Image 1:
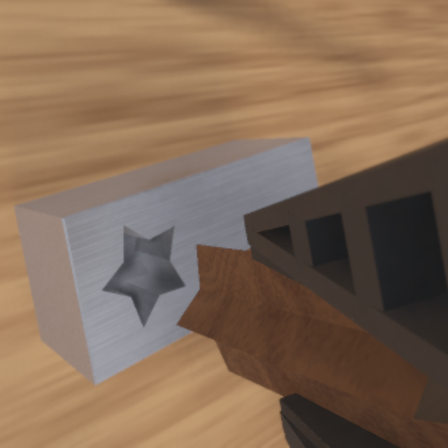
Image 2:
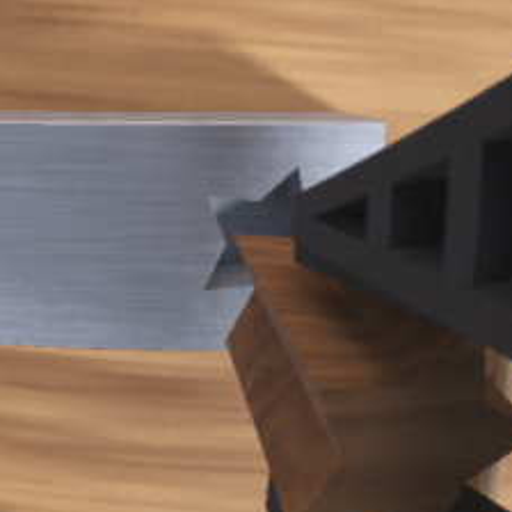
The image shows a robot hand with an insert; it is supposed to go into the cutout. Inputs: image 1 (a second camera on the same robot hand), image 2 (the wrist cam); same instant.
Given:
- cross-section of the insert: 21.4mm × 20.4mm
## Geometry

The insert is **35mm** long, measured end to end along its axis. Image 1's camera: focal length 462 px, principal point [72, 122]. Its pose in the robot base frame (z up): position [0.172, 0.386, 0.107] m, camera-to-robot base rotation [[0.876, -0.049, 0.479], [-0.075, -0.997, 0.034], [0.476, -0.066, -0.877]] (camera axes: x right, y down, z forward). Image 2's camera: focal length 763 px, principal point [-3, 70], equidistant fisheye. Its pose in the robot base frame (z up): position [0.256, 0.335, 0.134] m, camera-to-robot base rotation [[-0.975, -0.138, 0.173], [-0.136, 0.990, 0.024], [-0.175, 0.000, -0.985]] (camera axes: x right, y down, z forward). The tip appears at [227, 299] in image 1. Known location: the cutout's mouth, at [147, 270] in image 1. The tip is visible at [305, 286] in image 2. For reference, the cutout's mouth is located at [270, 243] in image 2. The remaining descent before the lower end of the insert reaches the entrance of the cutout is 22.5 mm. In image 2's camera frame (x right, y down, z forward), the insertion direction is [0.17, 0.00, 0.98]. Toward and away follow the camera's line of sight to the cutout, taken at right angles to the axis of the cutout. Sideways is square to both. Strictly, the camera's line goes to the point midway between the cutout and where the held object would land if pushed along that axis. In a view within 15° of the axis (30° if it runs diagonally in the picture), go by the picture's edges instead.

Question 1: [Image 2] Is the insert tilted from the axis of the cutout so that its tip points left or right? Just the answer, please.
Left
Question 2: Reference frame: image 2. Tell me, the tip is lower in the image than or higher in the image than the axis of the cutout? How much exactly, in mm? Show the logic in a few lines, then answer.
Tip at [305, 286], cutout at [270, 243]
Gap along the axis ≈ 22.5 mm
Pushed straight in, it lands at [272, 243]
Its miss has a component of 0.0 px up in the image
Scale that way ≈ 6.79 px/mm
Offset = 0.0 / 6.79 = 0.0 mm
So: 0.0 mm
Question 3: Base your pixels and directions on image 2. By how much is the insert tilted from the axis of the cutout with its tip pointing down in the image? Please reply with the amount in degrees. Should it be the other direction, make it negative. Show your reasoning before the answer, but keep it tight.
Tip at [305, 286]
30 mm back along its center line: [395, 418]
If it were straight, that would be at [383, 388]
The difference has a component of 33.3 px down in the image
At about 11.41 px/mm, that's 33.3 / 11.41 = 2.9 mm
Its back end leans asin(2.9 / 30) = 6° that way, so its tip points up in the image
So: -6
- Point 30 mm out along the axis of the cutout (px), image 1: [265, 312]
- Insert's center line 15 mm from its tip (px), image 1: [303, 320]
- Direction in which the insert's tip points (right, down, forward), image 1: [-0.41, 0.15, 0.90]
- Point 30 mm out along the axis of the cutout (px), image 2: [318, 305]
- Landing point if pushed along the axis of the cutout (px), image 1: [146, 271]
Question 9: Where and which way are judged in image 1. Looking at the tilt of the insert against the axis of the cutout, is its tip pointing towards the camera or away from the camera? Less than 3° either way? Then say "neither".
Away
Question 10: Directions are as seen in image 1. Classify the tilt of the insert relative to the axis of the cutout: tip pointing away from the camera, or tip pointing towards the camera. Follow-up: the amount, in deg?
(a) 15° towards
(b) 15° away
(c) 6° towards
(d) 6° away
d
